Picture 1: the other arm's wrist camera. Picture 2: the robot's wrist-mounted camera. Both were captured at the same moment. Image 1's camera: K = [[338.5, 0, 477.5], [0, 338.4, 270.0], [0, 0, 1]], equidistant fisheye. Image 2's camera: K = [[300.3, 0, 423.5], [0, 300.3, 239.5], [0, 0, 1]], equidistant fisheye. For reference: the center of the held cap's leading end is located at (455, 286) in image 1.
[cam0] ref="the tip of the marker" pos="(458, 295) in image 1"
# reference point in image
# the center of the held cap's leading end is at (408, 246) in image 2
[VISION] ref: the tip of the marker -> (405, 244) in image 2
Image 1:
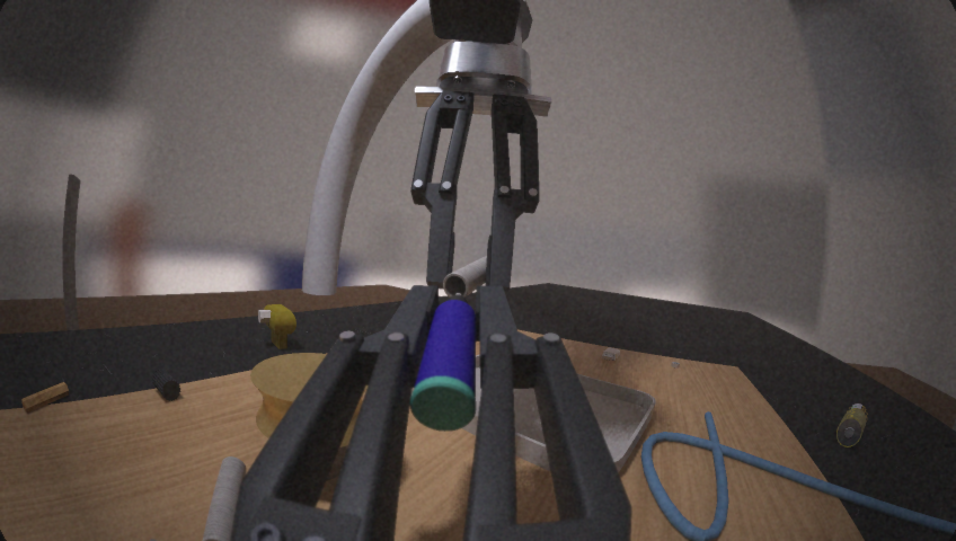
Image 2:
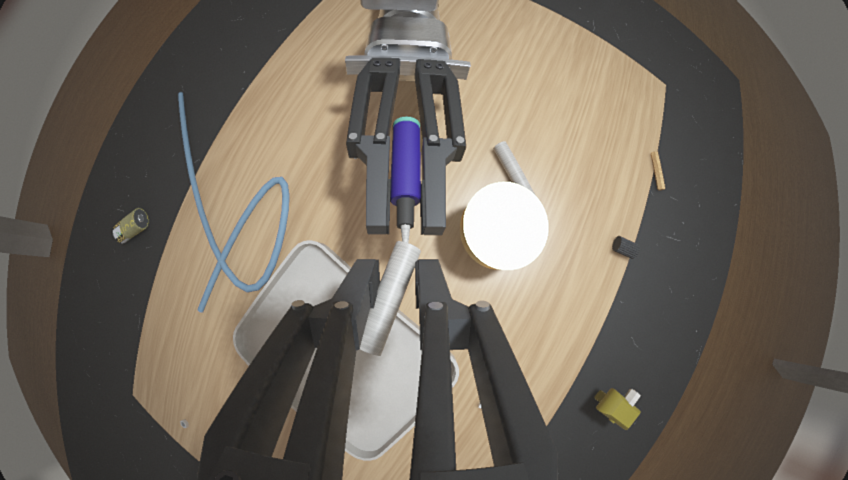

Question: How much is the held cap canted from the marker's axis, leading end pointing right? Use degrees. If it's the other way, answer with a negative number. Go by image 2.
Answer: 21
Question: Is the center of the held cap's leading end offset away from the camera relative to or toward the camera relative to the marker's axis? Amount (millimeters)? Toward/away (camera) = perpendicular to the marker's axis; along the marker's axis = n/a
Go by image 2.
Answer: 3 mm toward
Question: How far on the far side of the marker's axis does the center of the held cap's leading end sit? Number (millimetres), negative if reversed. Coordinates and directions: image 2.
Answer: -3
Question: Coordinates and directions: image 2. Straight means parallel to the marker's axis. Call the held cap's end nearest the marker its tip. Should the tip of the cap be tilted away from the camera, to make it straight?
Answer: Yes
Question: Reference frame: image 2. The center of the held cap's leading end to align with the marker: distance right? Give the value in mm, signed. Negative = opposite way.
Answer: -2
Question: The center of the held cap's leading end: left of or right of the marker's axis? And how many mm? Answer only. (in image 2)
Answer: 2 mm right
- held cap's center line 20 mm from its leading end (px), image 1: (472, 276)
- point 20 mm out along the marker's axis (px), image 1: (460, 280)
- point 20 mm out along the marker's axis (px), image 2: (405, 284)
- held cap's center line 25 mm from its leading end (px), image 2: (389, 295)
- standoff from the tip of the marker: 2 mm
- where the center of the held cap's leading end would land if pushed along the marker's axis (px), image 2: (408, 241)
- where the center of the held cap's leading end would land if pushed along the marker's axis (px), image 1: (455, 288)
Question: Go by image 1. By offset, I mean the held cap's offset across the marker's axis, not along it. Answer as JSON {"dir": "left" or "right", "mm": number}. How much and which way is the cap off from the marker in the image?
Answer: {"dir": "left", "mm": 2}
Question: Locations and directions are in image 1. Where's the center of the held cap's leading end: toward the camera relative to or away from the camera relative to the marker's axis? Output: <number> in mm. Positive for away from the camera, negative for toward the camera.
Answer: -3
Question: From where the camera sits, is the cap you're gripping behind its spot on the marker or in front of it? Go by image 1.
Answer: In front
